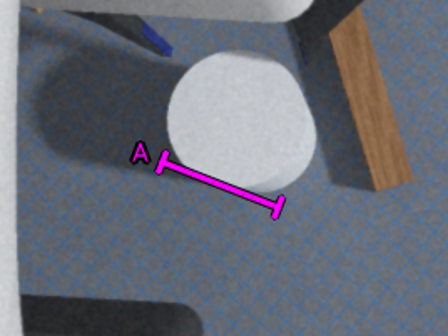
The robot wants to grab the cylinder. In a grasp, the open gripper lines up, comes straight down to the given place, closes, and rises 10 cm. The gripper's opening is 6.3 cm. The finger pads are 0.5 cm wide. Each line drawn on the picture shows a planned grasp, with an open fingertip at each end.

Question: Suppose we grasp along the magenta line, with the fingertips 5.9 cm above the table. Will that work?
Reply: No
